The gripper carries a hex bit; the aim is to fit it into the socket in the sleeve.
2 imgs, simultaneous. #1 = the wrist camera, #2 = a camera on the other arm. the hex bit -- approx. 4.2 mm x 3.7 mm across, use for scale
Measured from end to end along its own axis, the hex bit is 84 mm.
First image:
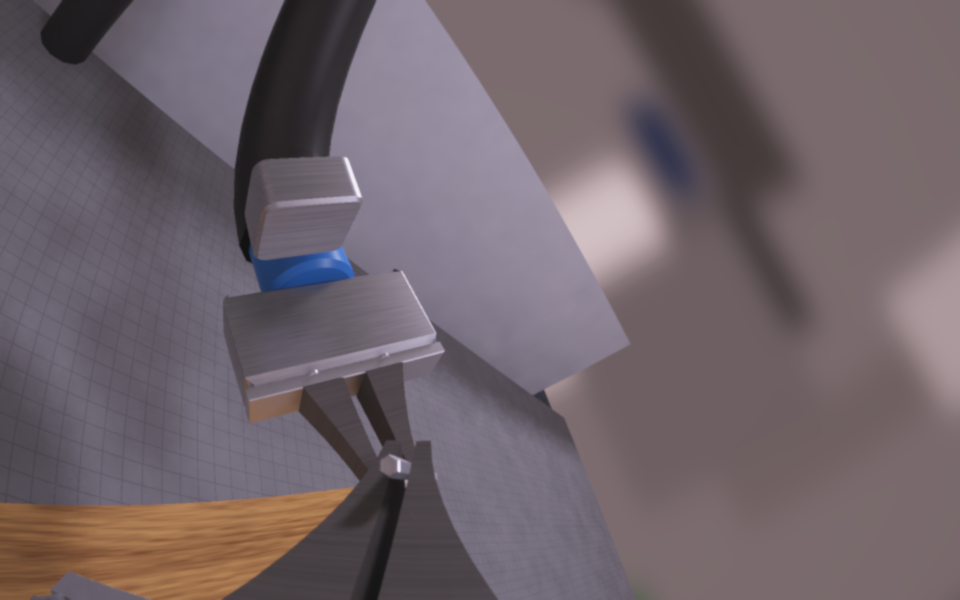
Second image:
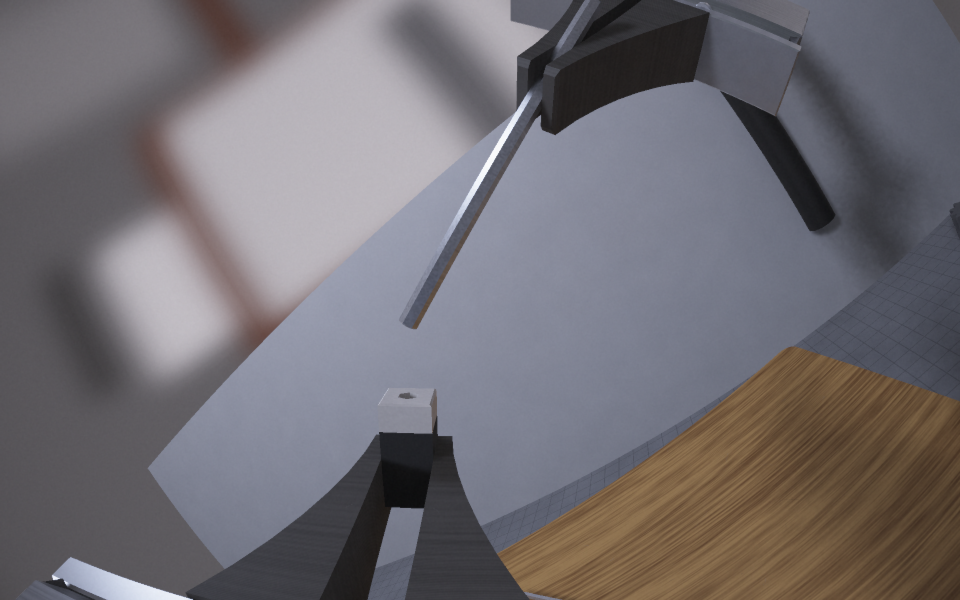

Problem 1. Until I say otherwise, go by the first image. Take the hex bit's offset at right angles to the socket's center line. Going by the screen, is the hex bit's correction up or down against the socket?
The correction is up on the screen.

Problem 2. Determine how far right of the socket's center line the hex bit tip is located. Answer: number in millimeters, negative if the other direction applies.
+1.2

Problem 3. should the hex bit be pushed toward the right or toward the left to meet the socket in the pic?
toward the left

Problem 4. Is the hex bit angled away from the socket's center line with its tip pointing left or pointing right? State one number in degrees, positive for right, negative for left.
+23.9

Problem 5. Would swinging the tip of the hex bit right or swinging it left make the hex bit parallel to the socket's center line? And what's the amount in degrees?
left, 23.9 deg

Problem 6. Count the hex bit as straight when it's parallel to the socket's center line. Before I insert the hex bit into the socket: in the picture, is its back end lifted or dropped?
Dropped

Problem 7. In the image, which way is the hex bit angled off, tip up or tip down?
Tip up
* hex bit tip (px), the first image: (432, 477)
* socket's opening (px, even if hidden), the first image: (416, 481)
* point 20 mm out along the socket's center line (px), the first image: (435, 467)
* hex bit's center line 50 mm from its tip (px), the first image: (414, 472)
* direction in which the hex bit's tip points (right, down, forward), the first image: [-0.01, 0.38, 0.92]
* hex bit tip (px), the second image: (407, 325)
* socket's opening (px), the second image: (408, 395)
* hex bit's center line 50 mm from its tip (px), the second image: (524, 117)
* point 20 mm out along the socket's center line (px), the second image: (405, 300)
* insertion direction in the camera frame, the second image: [0.00, 0.99, 0.12]
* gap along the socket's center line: 14.6 mm
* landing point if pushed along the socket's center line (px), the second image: (409, 392)
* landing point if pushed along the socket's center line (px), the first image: (418, 486)

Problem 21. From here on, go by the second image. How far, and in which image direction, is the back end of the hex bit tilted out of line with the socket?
29.2° to the right

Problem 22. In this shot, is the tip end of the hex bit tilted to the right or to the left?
It's tilted to the left.
